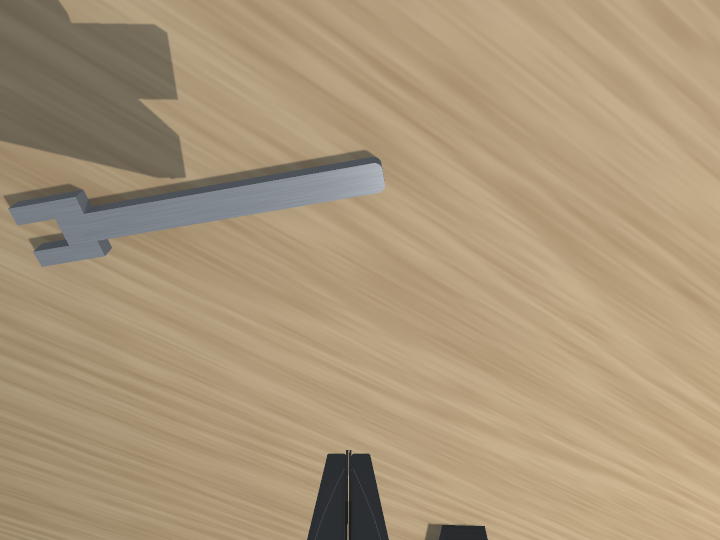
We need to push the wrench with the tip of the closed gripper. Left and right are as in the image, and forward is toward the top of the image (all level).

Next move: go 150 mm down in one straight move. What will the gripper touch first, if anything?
The table
